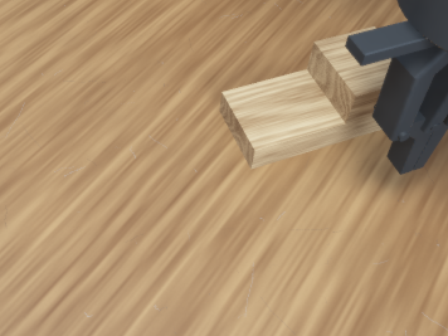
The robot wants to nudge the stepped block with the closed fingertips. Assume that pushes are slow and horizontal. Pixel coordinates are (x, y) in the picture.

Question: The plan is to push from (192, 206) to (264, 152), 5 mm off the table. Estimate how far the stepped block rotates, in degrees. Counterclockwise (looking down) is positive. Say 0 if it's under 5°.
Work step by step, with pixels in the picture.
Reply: In the picture, it goes mostly right.
The center of mass is at (328, 95). Projected to the push's height, it's at (324, 107).
The push's line passes through the center of mass.
Pushing right, through the center of mass, slides it with almost no turn.
Answer: 0
